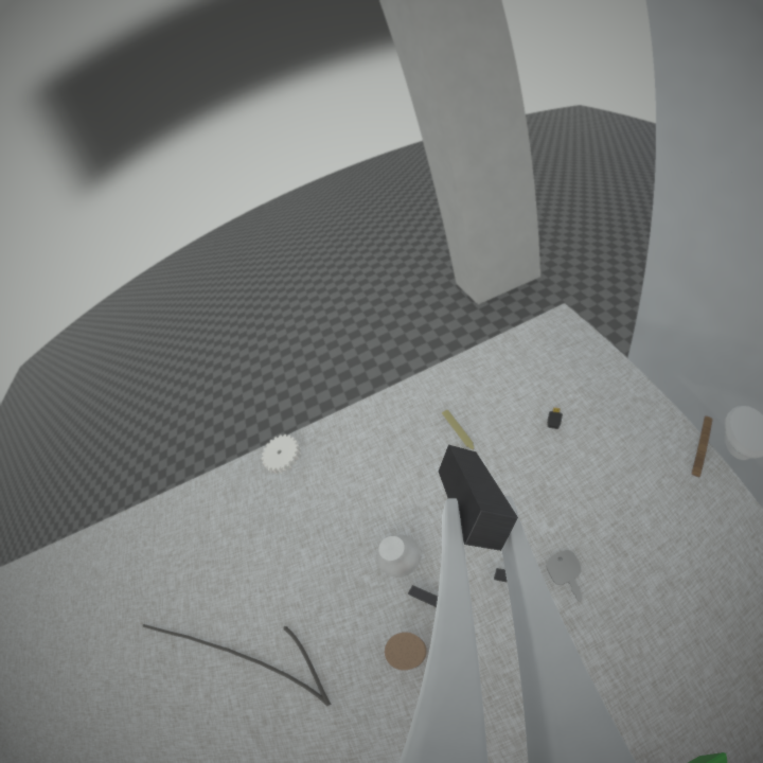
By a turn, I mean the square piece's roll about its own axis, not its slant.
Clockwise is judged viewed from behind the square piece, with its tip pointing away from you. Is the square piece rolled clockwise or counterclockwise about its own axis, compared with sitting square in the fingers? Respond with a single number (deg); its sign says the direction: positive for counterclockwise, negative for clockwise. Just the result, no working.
-17

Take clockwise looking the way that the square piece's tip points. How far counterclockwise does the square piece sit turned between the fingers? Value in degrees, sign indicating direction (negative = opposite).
-17

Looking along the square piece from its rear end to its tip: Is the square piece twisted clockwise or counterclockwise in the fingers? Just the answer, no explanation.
Clockwise

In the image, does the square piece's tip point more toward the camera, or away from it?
Away
